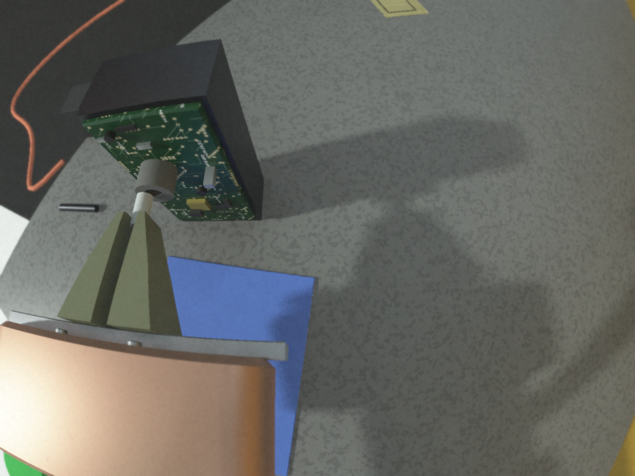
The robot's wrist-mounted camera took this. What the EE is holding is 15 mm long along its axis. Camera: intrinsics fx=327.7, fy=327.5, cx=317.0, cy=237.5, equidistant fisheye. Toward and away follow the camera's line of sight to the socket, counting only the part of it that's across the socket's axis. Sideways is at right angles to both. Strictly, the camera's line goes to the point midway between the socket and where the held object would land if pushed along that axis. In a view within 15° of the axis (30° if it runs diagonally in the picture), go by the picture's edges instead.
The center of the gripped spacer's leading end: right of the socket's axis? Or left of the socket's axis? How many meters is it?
Left, 0.0038 m
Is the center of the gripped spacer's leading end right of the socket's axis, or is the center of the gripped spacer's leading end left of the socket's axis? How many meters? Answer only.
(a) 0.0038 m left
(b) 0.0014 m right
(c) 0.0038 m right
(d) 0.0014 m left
a
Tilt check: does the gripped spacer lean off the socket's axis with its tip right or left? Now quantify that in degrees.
Right, 2°
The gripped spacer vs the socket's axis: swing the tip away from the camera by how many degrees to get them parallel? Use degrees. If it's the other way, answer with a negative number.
-4
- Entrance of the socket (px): [154, 193]
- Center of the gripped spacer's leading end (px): [145, 196]
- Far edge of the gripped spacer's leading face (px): [144, 200]
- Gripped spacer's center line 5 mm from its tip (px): [142, 206]
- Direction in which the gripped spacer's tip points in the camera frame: [0.00, -0.93, 0.37]
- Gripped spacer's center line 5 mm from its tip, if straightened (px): [143, 206]
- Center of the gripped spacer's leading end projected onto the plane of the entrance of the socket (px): [145, 193]
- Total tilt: 5°
